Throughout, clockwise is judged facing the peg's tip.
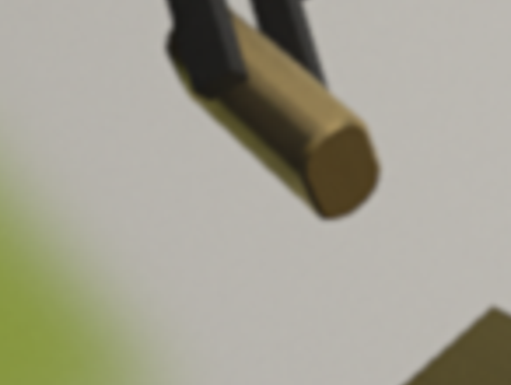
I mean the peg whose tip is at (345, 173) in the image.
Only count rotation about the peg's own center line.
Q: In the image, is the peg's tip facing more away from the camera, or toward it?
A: Toward
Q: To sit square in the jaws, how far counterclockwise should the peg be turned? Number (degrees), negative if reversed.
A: 25
